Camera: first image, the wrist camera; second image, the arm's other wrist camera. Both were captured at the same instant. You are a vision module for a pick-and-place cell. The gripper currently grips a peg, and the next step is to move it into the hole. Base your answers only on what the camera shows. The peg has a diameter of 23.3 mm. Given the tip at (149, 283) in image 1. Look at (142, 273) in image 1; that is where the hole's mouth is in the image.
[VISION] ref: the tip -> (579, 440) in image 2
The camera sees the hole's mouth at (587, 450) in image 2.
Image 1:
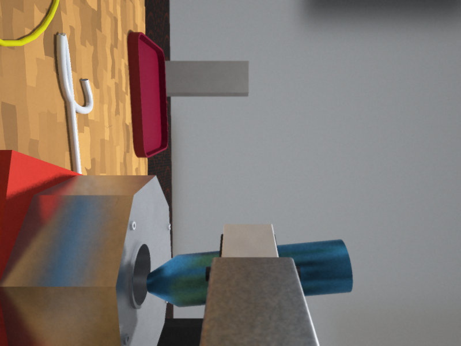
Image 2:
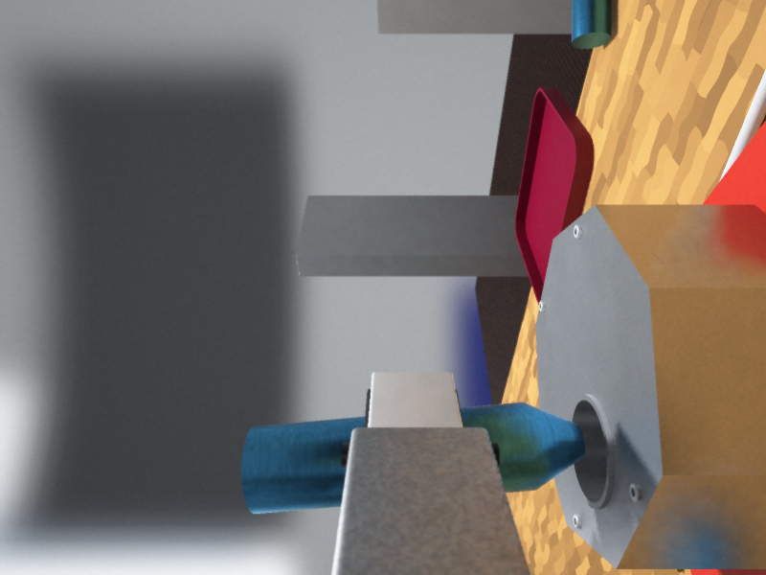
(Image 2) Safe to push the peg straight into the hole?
No. Swing the peg's rear end 4.8 degrees toward the top of the picture and 4.4 degrees to the near side, pivoting on its tip. Move the peg 2.5 mm toward the bottom of the picture and 3.8 mm to the far side. Then slide it straight in.
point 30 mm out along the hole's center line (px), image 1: (207, 273)
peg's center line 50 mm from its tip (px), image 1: (256, 273)
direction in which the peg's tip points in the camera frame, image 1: [-0.99, 0.10, 0.04]
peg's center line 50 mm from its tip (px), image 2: (397, 456)
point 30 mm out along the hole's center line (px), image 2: (479, 450)
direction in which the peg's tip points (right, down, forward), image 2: [0.99, -0.10, -0.05]
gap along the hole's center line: 3.1 mm
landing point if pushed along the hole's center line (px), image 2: (591, 440)
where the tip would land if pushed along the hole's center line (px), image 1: (143, 283)
